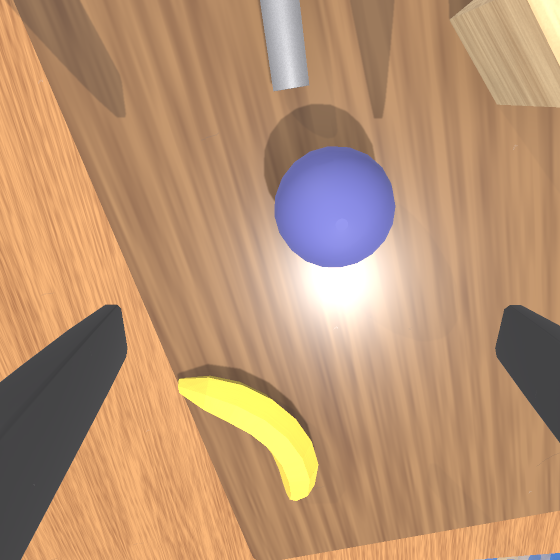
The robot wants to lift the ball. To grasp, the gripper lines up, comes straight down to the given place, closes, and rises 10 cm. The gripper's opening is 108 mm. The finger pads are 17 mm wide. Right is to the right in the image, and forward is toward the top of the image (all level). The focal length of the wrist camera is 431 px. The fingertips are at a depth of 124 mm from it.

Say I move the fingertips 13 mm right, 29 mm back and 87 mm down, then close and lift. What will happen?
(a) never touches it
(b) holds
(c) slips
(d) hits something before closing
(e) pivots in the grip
a

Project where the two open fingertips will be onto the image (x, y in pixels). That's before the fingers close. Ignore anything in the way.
(216, 291) and (432, 292)
